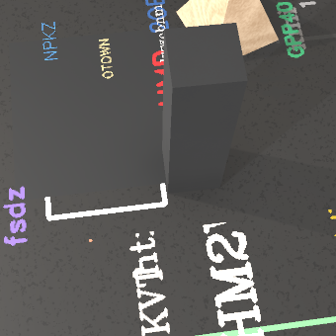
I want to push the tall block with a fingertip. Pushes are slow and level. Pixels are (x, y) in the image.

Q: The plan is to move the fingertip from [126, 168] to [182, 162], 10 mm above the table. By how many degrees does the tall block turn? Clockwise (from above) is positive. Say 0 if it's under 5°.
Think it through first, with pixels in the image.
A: In the image, it goes mostly right.
The center of mass is at [196, 121]. Projected to the push's height, it's at [191, 162].
The push's line passes through the center of mass.
Pushing right, through the center of mass, slides it with almost no turn.
Answer: 0
